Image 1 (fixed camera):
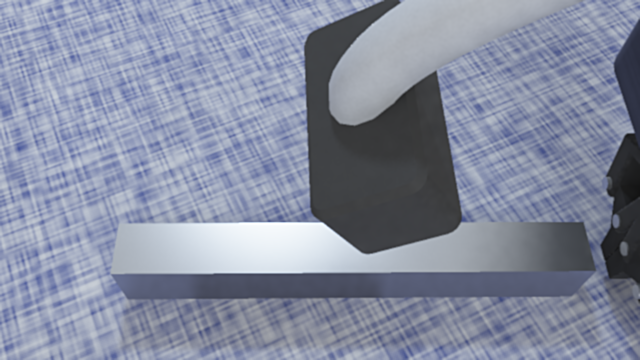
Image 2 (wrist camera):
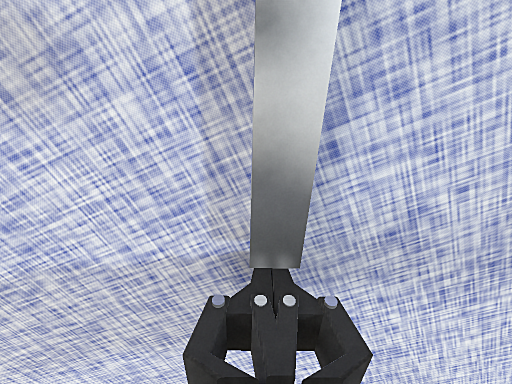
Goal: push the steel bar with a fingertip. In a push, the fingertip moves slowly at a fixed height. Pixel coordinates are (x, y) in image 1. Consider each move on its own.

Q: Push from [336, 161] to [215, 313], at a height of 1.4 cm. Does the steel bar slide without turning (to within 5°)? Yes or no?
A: No

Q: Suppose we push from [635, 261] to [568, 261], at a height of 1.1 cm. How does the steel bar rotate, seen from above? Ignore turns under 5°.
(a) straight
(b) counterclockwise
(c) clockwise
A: a
